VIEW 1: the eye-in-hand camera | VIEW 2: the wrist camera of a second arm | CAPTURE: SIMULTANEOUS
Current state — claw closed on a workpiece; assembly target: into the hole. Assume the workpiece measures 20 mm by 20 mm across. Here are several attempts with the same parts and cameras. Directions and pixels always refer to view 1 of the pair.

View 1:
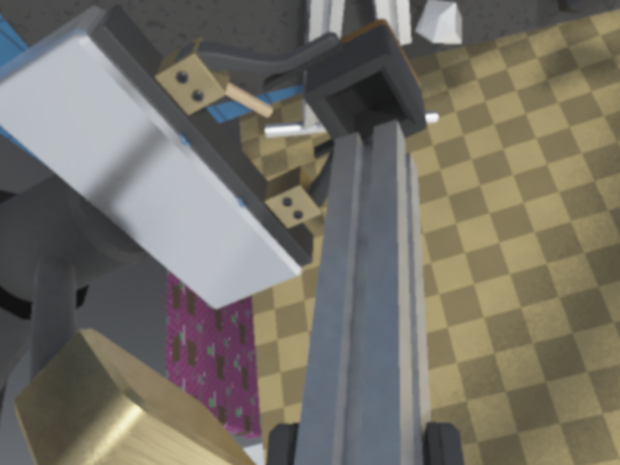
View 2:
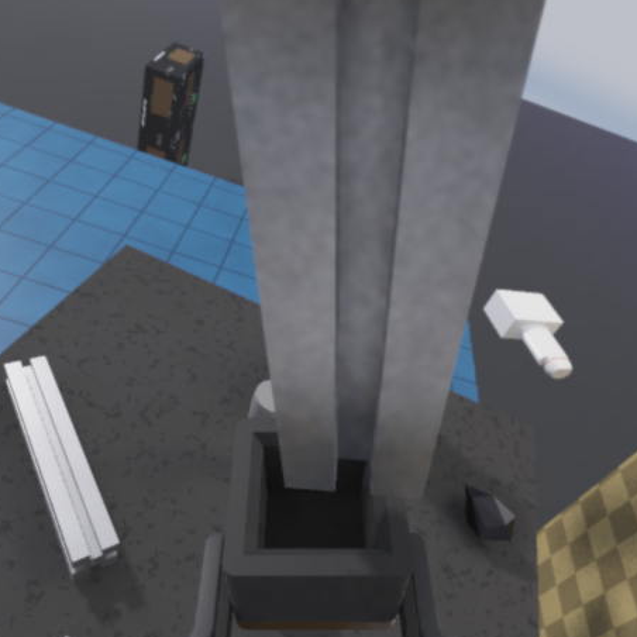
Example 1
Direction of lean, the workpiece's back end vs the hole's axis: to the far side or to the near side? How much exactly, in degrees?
1° to the near side

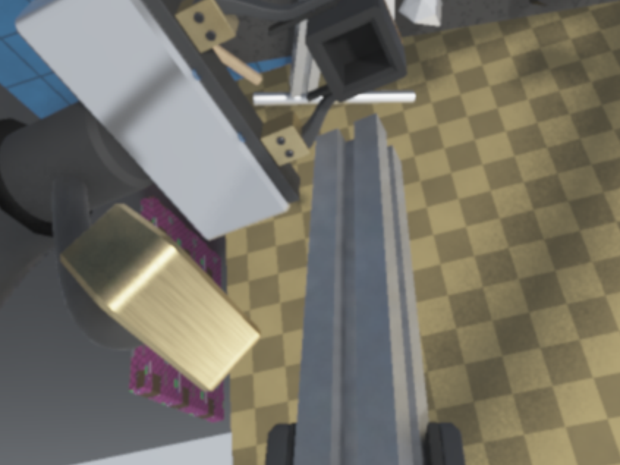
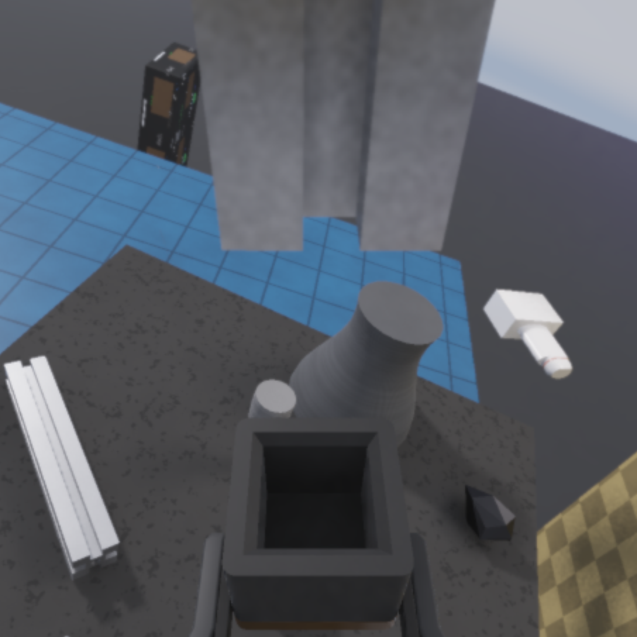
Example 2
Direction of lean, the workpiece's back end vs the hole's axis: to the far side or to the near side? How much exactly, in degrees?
0°

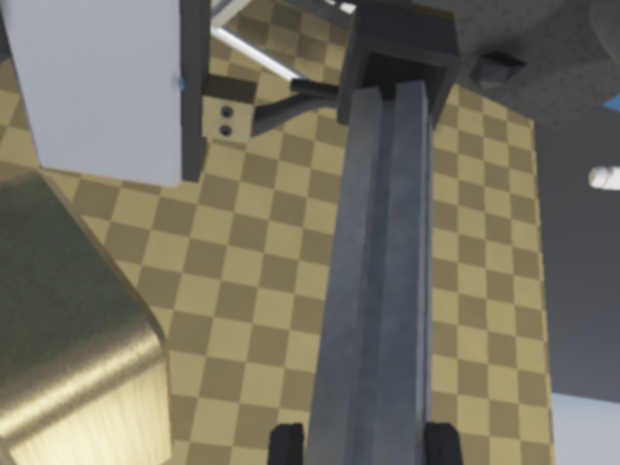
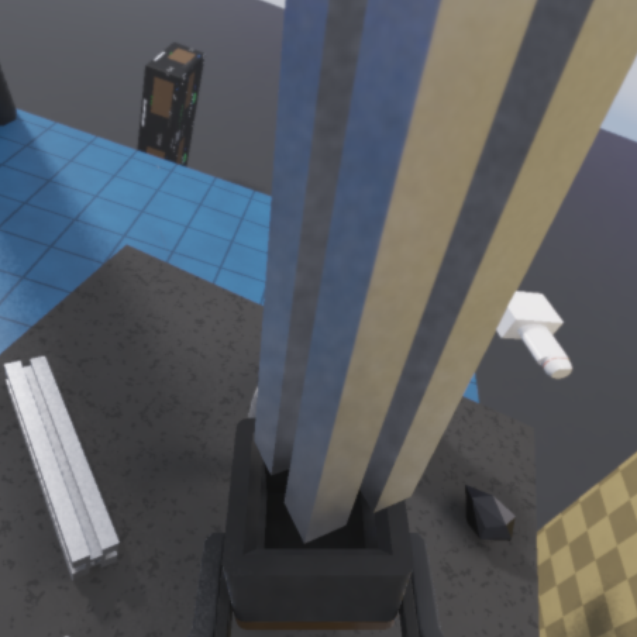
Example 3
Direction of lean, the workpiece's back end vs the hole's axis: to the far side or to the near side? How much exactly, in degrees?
5° to the far side

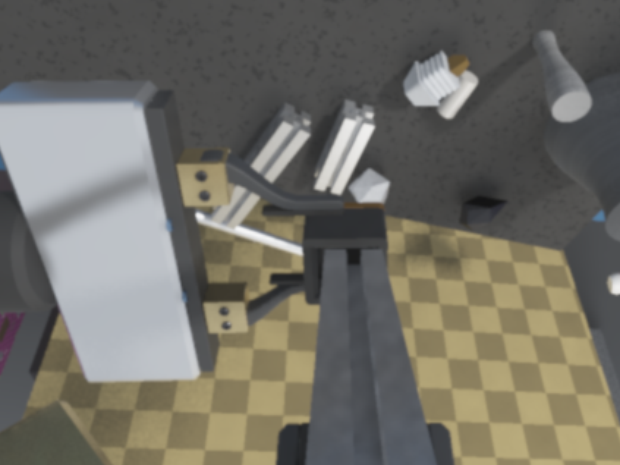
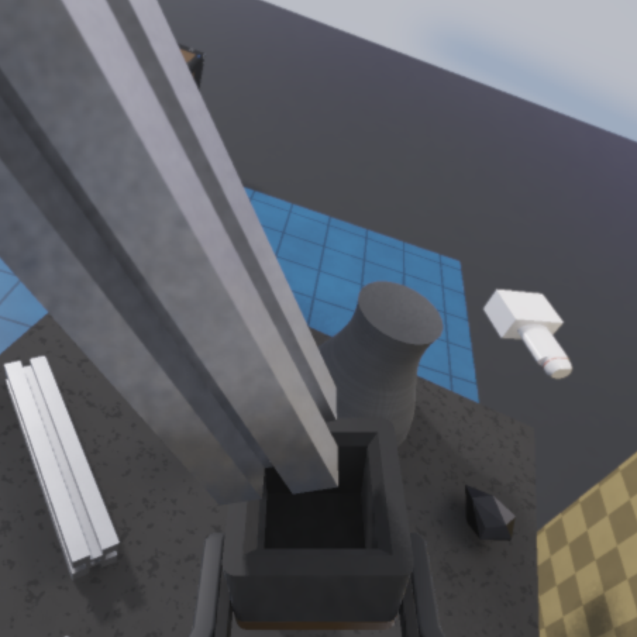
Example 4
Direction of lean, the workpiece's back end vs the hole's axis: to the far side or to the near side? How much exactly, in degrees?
19° to the near side

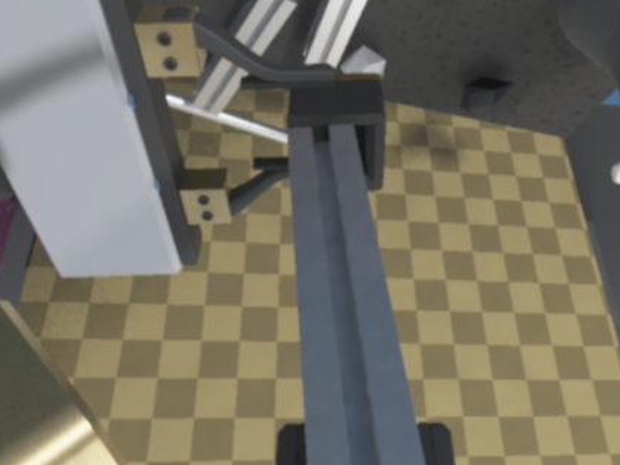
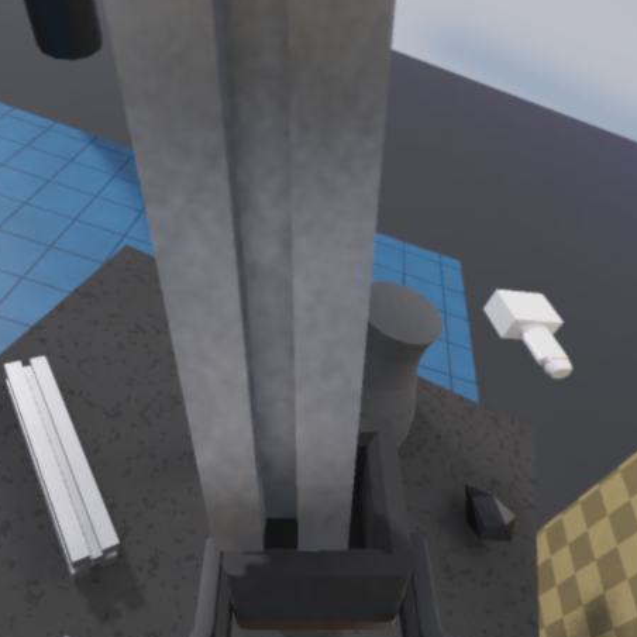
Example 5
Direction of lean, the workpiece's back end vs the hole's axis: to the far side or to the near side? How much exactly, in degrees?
0°

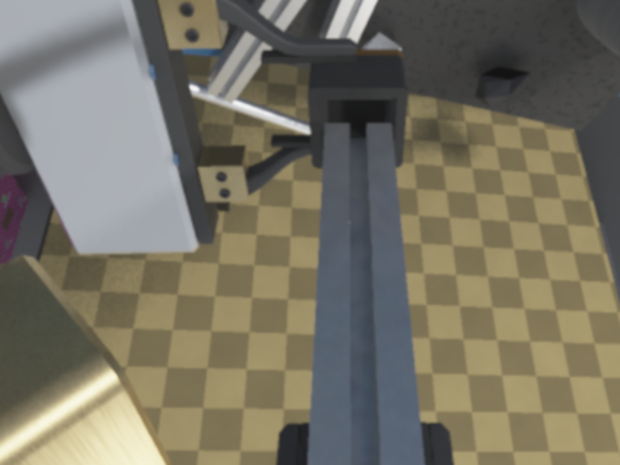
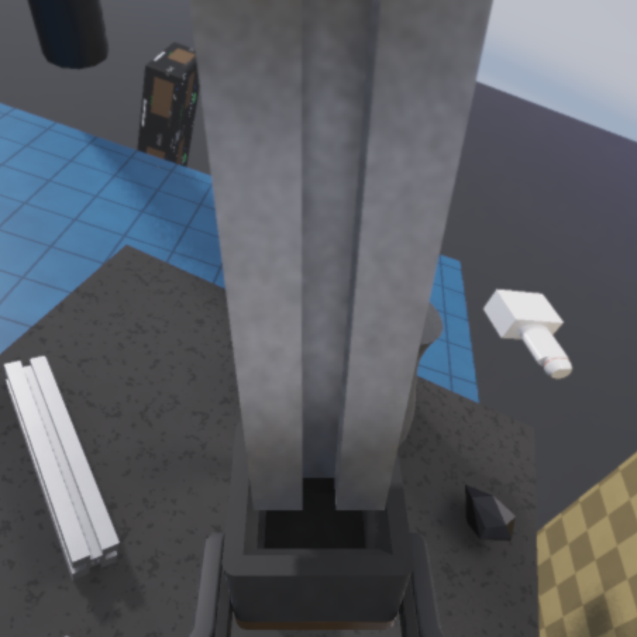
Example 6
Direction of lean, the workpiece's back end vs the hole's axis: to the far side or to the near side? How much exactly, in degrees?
0°
